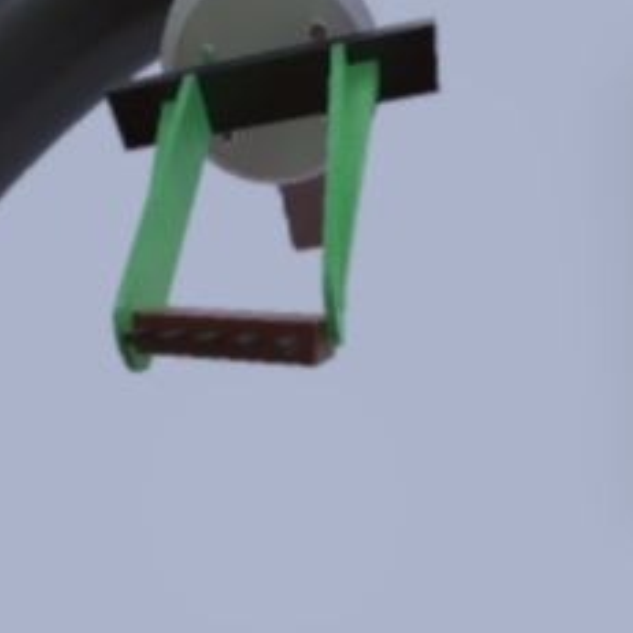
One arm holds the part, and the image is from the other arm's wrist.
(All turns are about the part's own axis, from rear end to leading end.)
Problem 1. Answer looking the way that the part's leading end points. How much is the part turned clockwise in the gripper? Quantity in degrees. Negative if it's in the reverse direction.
-10
